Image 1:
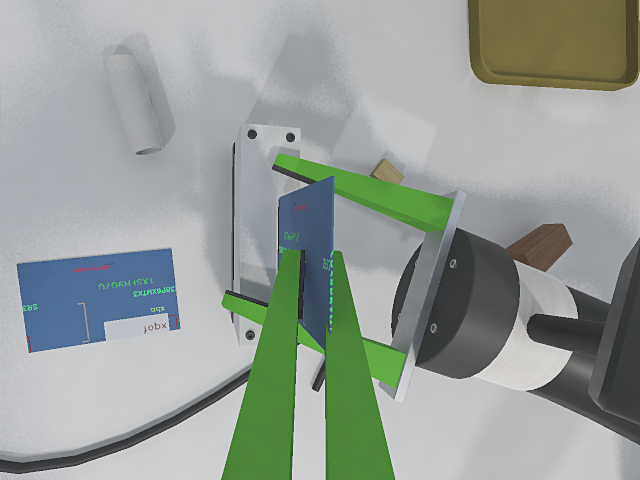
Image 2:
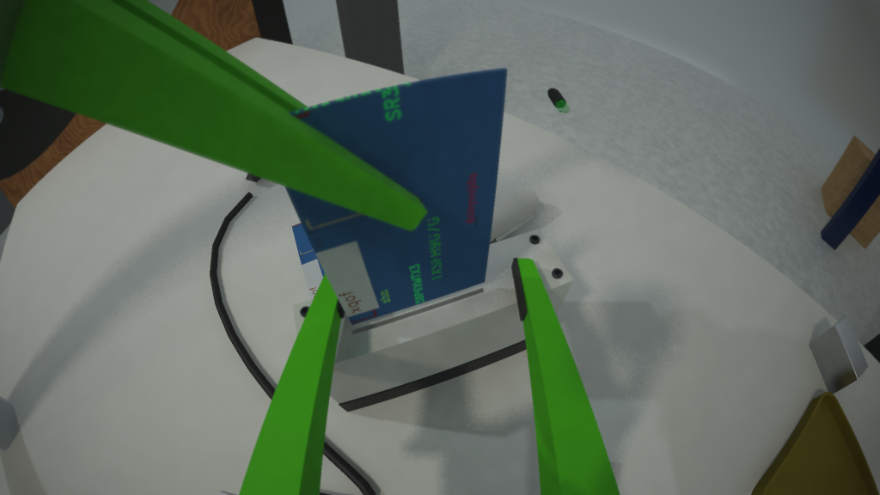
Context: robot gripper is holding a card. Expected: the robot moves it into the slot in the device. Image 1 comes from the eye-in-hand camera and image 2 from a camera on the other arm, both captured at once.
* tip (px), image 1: [279, 249]
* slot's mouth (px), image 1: [279, 250]
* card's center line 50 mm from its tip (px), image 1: [302, 256]
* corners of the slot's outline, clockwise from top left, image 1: [278, 199], [282, 199], [280, 300], [277, 301]
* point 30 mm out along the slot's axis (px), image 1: [291, 254]
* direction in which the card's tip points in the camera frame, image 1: [-0.29, -0.03, 0.96]
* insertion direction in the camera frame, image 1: [-0.29, -0.04, 0.96]
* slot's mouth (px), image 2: [419, 311]
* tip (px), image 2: [419, 303]
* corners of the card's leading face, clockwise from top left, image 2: [355, 322], [480, 281], [481, 283], [355, 324]
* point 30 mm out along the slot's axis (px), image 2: [411, 266]
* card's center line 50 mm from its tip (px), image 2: [405, 210]
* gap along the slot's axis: 4.6 mm
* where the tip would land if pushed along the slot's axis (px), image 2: [420, 308]
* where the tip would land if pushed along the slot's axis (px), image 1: [278, 248]

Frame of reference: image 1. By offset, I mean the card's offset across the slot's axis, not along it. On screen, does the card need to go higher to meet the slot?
No

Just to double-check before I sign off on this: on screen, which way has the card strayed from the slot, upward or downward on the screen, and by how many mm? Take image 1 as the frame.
Upward, 0.8 mm

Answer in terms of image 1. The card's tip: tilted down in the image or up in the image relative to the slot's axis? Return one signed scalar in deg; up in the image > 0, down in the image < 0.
0

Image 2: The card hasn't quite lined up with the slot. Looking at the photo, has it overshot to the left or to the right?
It has overshot to the right.

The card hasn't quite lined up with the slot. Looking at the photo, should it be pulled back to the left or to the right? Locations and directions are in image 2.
It should be pulled back to the left.
